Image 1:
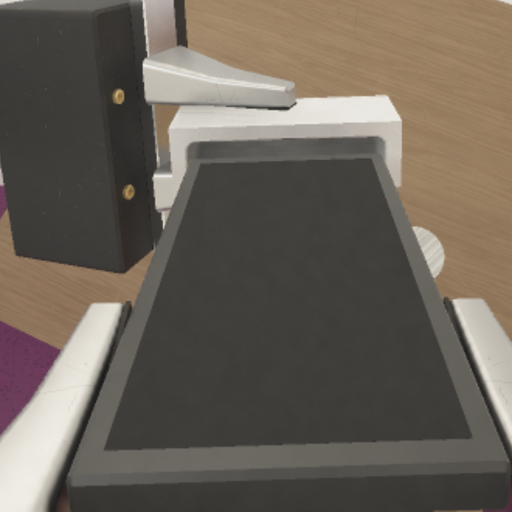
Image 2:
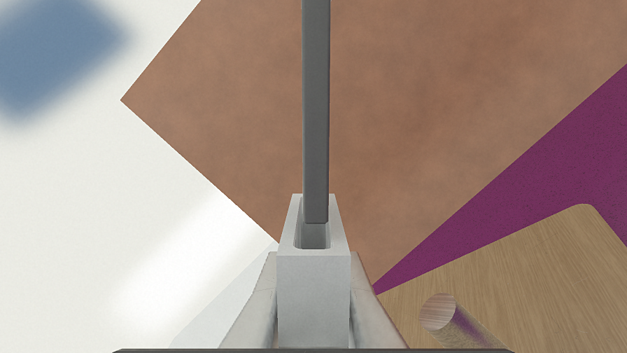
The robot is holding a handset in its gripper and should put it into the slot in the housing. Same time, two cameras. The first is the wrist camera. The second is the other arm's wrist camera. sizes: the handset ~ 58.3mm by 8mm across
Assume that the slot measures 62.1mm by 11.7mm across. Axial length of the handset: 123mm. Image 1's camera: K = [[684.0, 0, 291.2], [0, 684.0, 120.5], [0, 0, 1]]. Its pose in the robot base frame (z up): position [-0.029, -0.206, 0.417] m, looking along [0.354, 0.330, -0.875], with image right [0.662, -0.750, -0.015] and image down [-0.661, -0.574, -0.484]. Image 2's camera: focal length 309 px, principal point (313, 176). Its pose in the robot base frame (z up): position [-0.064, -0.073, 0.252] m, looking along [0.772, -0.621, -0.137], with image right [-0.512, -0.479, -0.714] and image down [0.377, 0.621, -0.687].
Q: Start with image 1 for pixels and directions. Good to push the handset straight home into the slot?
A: Yes. It's lined up and straight, so slide it straight in.
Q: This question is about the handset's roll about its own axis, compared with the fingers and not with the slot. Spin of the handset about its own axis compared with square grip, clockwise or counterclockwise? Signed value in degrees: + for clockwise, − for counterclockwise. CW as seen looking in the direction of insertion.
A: -1.4
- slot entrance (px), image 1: (286, 157)
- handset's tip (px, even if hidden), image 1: (286, 167)
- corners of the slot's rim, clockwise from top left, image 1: (185, 143), (385, 136), (385, 172), (188, 178)
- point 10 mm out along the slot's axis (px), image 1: (286, 169)
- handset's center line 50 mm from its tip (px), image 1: (287, 242)
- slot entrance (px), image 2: (313, 215)
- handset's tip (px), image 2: (315, 199)
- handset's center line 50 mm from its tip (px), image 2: (315, 68)
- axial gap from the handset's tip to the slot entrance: 6.8 mm
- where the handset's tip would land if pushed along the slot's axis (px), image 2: (315, 215)
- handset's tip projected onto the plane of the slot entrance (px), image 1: (286, 160)
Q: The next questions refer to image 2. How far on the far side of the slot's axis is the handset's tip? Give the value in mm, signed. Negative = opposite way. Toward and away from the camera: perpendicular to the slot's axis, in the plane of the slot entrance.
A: 0.0
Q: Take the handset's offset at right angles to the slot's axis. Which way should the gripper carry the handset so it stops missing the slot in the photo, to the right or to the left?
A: It should carry it to the left.
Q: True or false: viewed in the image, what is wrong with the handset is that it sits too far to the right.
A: True
